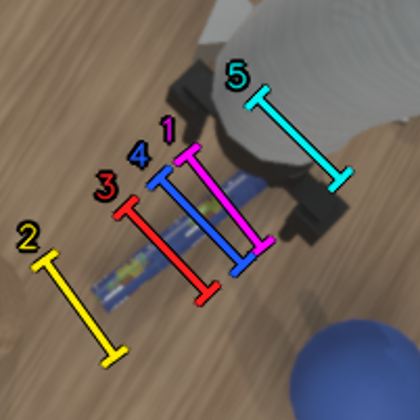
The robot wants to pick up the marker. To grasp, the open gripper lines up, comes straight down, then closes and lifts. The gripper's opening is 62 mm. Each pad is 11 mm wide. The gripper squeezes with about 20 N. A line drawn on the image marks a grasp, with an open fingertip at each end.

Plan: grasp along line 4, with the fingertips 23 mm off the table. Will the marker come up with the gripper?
No
